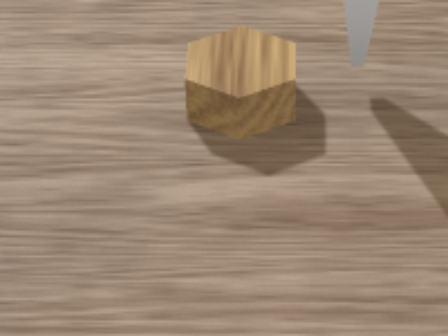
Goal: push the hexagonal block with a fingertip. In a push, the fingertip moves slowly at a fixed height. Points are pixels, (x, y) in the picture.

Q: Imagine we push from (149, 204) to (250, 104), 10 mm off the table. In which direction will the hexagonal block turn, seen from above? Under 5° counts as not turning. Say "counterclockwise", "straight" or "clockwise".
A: counterclockwise
